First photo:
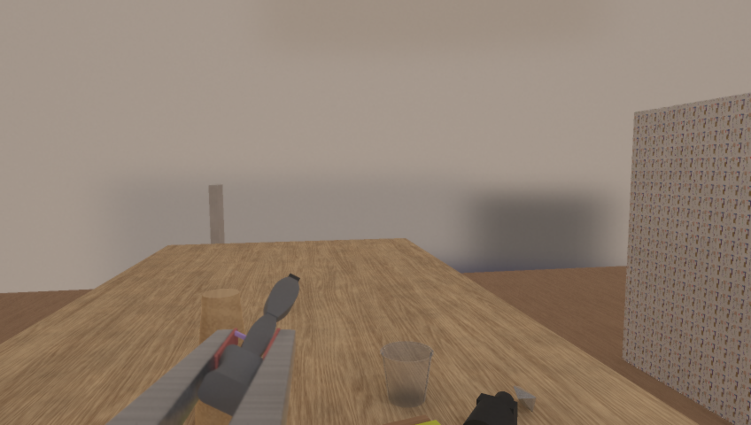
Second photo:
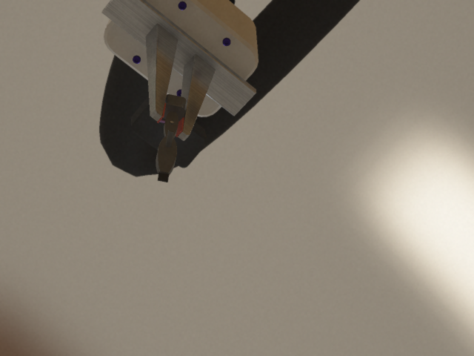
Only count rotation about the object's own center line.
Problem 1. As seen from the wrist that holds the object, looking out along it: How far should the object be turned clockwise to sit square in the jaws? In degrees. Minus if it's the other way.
-28
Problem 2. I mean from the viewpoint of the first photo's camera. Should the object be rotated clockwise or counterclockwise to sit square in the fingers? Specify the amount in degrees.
counterclockwise, 28°
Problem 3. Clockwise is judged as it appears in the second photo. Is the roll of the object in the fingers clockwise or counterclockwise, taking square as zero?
counterclockwise
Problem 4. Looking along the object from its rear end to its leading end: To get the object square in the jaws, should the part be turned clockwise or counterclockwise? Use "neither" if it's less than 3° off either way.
counterclockwise
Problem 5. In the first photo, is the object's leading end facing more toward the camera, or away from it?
away
